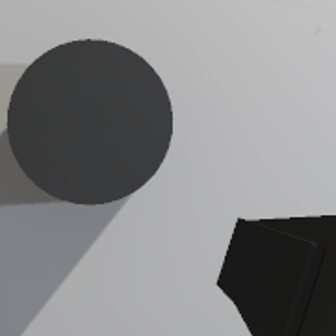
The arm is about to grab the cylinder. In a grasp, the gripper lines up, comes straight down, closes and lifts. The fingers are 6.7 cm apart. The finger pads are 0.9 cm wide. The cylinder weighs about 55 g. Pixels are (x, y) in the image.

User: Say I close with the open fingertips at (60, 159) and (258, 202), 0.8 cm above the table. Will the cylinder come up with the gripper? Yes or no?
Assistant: No
